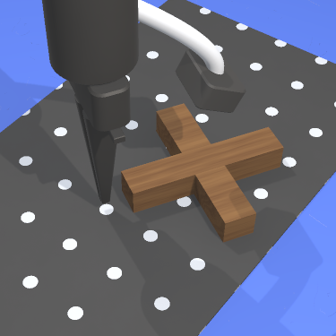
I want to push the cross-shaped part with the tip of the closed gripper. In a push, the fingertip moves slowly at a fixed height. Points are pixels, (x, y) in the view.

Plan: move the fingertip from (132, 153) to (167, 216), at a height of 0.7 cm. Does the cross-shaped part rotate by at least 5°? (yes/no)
yes
